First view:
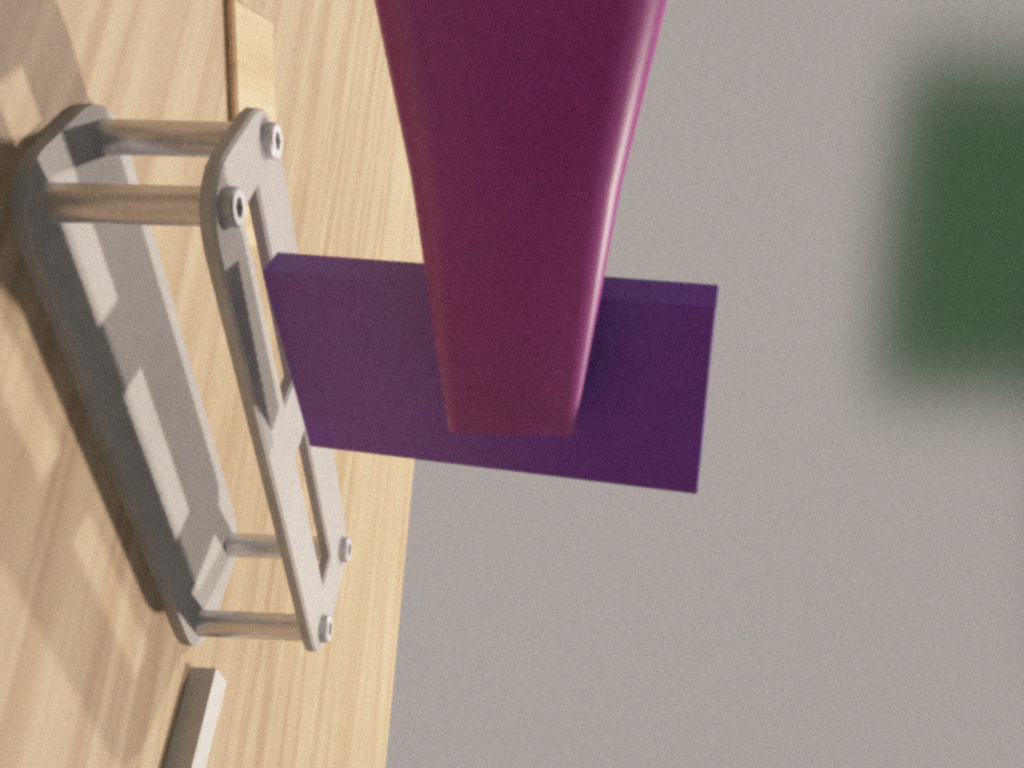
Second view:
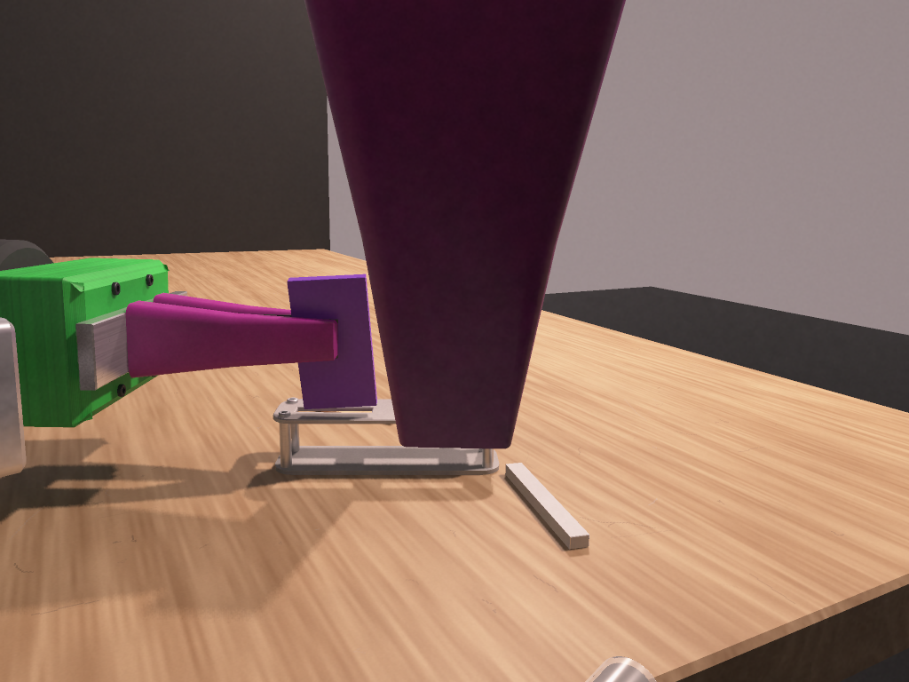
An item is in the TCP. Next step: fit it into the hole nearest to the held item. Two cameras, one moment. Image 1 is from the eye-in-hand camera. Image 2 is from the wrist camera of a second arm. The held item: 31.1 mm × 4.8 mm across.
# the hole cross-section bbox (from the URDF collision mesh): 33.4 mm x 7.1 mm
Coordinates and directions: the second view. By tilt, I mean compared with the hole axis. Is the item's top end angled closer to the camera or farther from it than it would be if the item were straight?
It's angled closer to the camera.
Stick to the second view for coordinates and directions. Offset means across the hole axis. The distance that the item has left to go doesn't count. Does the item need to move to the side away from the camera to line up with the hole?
Yes
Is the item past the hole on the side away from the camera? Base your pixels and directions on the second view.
No
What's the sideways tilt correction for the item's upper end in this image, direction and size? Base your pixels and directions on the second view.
Right, 4.7°
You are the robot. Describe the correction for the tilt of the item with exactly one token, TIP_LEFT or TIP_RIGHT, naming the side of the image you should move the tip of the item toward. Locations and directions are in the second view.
TIP_LEFT
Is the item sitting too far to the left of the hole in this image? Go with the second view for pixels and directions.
No
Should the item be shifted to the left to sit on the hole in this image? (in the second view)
Yes
